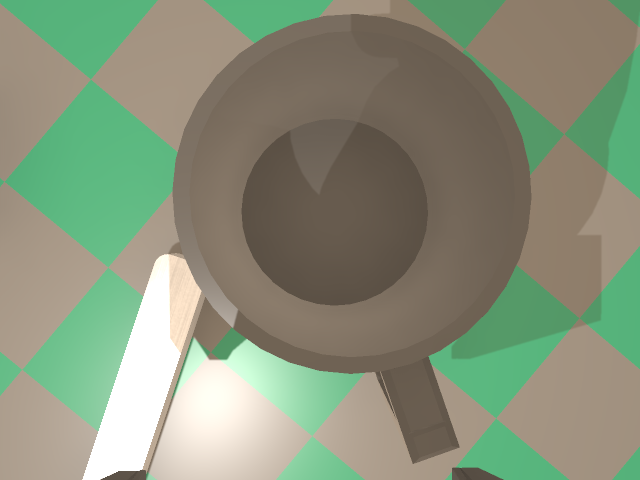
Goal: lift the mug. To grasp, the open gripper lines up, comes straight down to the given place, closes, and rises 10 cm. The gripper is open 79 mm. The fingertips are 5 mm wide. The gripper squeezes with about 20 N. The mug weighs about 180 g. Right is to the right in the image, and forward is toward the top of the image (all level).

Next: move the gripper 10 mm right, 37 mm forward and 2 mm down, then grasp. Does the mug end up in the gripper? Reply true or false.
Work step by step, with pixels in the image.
Open fingertips: (186, 331) and (485, 330)
Their height above the table: 51 mm
Way in: clear.
The fingers overlap it by 26 mm from their tips.
Width at the pads: 45 mm
Once gripped, the pads press on it head-on.
Weight: about 180 g
Center of mass: (346, 226), 28 mm horizontally from the middle of where it's gripped
The pads can hold that.
Answer: true

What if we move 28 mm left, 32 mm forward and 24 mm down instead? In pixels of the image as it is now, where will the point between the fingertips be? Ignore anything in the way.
(210, 333)
